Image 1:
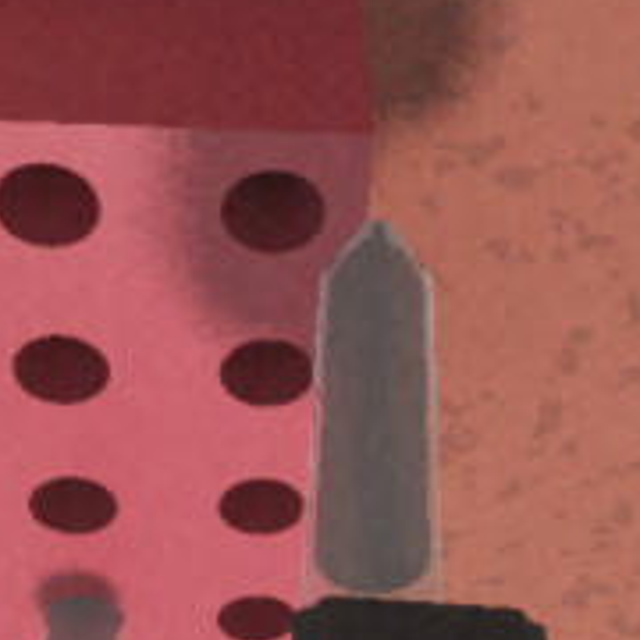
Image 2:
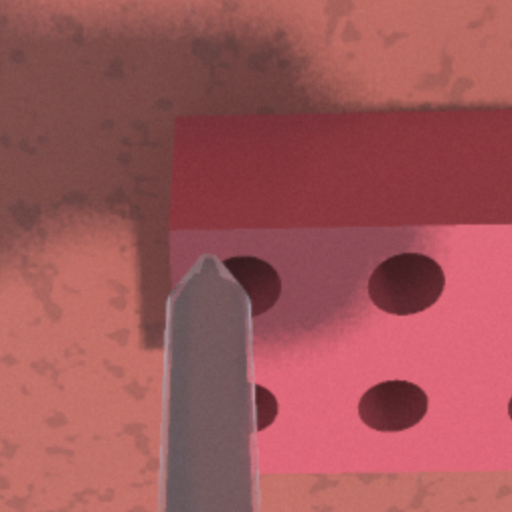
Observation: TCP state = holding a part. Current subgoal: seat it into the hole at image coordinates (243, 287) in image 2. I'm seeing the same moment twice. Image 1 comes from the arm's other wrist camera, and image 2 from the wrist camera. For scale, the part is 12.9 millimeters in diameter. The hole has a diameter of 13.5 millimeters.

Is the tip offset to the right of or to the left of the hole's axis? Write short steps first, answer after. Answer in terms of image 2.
Tip at (208, 261), hole at (243, 287)
Gap along the axis ≈ 9.8 mm
Pushed straight in, it lands at (208, 228)
Its miss has a component of 33.2 px left
Scale that way ≈ 5.82 px/mm
Offset = 33.2 / 5.82 = 5.7 mm
So: Left
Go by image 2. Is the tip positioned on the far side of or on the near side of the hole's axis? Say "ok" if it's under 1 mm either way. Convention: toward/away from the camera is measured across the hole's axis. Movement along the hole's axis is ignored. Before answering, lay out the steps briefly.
Image 2: tip at (208, 261), hole at (243, 287)
Image 1: tip at (377, 226), hole at (273, 212)
Let g be the gap along the axis, d the offset away from image 2's camera, and s the offset to the right in image 2
s ≈ -5.7 mm
In image 2 it looks -4.5 mm out along the axis: 0.58 g + 0.81 d + 0.02 s = -4.5
In image 1 it looks 12.6 mm across the axis (right is positive): -1.0 d - 0.04 s = 12.6
Solving: g = 9.7 mm, d = -12.4 mm
So: Near side
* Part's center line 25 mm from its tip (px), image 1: (375, 367)
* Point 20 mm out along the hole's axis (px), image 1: (274, 315)
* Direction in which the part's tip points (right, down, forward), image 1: [0.00, -0.66, 0.75]
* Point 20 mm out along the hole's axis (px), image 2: (246, 360)
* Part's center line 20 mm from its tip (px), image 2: (208, 345)
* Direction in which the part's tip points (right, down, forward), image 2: [0.00, -0.66, 0.75]
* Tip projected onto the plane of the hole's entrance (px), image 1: (372, 179)
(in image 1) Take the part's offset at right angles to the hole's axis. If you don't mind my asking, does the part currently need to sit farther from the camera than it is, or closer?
farther
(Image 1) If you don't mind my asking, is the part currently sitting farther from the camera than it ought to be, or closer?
closer
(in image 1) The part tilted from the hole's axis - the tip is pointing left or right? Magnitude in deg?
Right, 4°
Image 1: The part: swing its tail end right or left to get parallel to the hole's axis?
Right
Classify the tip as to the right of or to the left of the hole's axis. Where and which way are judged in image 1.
Right
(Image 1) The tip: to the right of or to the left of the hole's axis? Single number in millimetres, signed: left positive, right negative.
-12.9
